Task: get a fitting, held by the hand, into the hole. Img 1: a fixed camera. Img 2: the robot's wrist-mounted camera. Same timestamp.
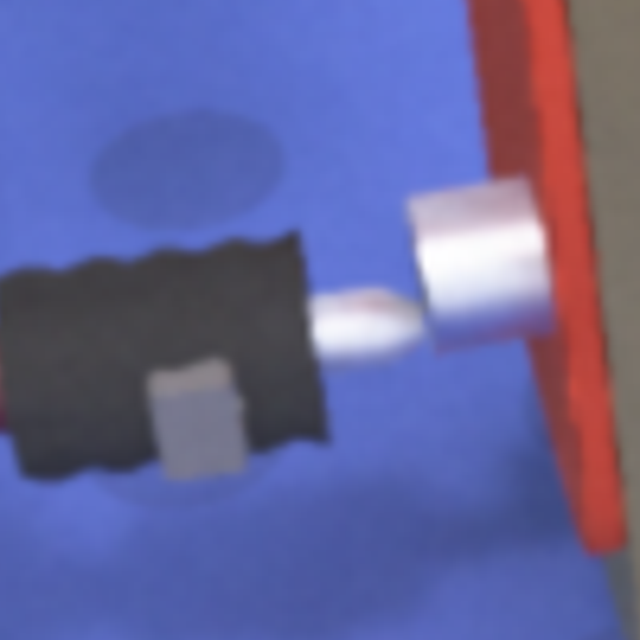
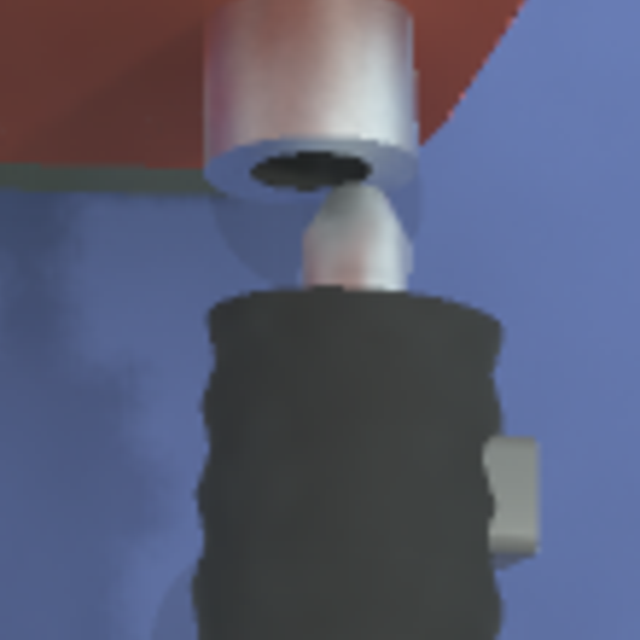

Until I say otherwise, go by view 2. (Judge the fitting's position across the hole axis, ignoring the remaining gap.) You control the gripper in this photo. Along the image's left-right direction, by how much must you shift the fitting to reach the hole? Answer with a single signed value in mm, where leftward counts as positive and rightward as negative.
+2.8 mm
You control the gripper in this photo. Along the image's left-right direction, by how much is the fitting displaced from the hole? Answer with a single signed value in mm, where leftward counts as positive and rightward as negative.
-2.8 mm
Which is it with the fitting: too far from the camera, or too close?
Too far from the camera, 2.7 mm.
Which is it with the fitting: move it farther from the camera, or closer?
Move it closer to the camera, 2.7 mm.
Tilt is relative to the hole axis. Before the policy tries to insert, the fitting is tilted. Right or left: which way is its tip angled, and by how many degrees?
Right, 4 degrees
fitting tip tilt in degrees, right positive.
4
